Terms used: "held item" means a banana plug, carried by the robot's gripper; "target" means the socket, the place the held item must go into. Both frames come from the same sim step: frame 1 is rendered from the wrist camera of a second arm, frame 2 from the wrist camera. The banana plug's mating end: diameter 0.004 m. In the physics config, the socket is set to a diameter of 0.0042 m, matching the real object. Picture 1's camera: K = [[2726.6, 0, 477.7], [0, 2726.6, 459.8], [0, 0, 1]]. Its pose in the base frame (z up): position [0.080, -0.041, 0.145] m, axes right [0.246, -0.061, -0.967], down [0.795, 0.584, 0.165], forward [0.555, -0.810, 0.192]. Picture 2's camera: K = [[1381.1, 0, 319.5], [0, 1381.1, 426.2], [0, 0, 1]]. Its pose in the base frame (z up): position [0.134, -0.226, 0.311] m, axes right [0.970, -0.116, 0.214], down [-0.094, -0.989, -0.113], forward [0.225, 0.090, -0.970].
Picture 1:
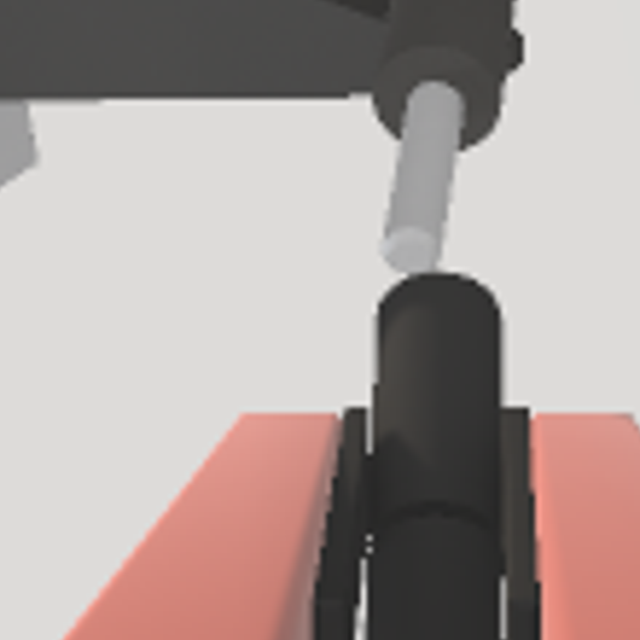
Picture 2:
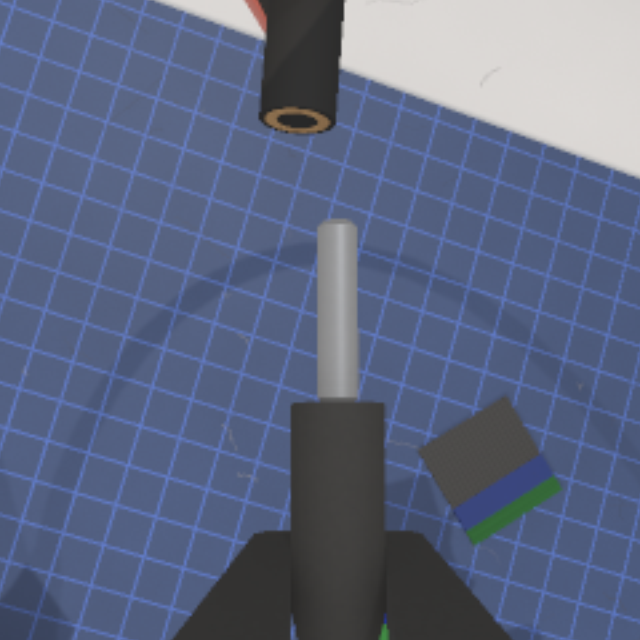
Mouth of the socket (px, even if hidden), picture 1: (439, 317)
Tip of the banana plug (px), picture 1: (410, 257)
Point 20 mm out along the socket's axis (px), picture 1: (442, 112)
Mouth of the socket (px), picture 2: (297, 120)
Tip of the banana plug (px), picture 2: (337, 221)
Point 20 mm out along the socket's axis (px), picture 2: (282, 313)
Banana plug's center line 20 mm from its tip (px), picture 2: (337, 425)
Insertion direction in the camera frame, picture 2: [0.07, -0.99, 0.14]
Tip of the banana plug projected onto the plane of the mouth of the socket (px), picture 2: (344, 115)
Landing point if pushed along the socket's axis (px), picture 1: (407, 373)
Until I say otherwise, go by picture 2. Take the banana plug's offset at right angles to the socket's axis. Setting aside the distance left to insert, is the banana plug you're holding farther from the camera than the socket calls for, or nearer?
Nearer
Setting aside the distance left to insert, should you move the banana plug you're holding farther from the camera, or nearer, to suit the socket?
Farther
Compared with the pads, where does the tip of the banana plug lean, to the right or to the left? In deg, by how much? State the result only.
0°
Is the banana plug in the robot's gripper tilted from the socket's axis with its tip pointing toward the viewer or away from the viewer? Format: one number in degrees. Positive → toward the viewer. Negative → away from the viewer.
+5
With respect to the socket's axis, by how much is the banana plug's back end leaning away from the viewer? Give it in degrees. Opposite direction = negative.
+5
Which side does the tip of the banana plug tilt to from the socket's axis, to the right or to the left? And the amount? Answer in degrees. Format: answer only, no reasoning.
4° left
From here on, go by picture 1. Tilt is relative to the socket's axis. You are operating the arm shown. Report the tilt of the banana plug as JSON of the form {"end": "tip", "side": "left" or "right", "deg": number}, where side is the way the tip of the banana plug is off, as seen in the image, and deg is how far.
{"end": "tip", "side": "left", "deg": 5}
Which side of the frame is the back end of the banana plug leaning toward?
Right
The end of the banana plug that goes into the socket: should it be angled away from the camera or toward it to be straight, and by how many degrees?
Away from the camera, 4°
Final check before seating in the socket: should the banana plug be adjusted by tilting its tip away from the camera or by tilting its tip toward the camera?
It should be adjusted by tilting its tip 4° away from the camera.
